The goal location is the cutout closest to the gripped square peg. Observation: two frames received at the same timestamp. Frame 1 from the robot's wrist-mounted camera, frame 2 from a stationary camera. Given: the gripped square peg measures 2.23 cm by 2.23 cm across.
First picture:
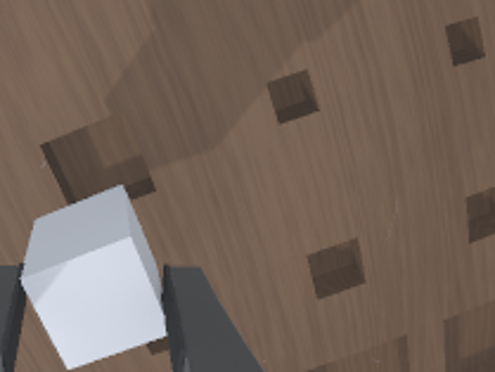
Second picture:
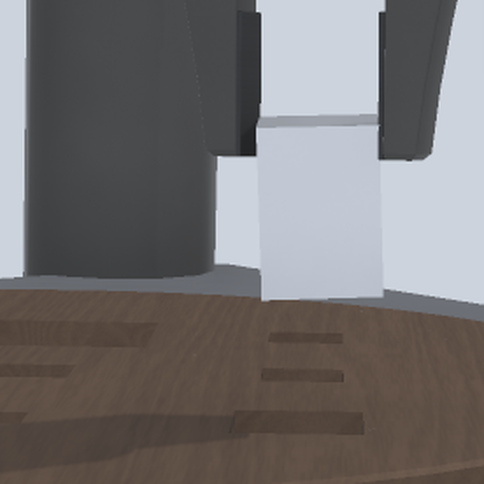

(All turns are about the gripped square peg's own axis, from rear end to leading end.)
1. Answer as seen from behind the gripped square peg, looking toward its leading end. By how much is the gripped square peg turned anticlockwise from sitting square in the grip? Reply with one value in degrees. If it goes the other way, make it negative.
23
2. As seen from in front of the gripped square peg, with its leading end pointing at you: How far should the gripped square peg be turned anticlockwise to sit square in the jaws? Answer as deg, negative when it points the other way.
23
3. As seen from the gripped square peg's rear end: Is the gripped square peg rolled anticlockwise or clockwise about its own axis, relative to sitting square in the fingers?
Anticlockwise
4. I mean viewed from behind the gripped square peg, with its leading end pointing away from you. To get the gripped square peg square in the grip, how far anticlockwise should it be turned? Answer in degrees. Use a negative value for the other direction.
-23
